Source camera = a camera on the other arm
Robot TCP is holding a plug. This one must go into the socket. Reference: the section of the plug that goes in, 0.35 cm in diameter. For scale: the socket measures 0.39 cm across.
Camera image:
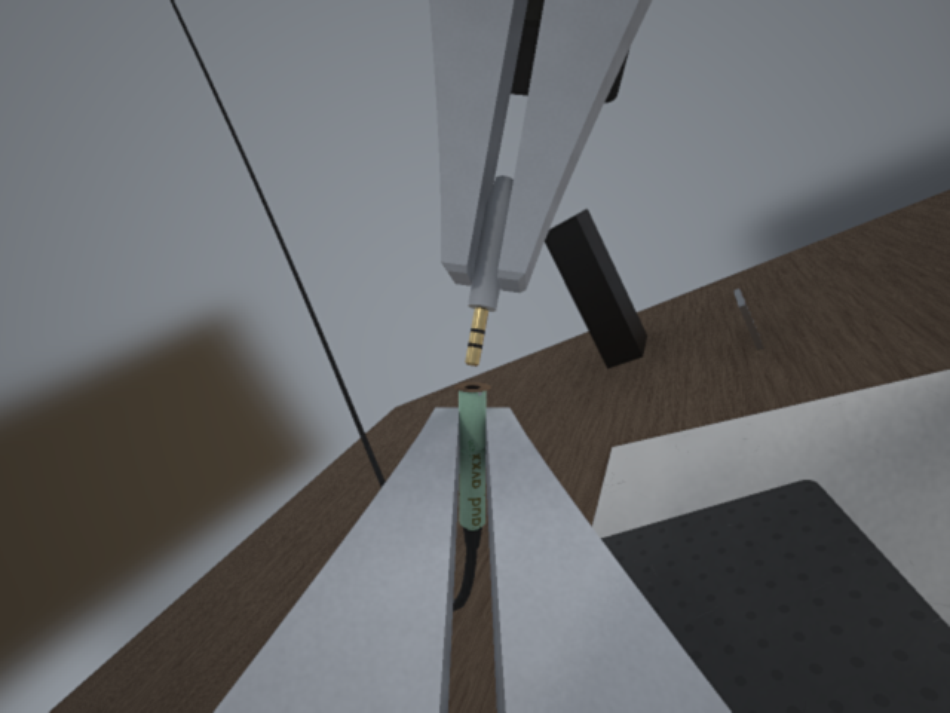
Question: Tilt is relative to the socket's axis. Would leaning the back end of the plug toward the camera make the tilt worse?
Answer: No

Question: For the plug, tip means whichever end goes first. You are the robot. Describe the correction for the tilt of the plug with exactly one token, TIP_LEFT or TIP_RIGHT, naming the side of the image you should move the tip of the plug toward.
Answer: TIP_RIGHT

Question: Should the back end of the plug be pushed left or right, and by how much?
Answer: Left, 10°
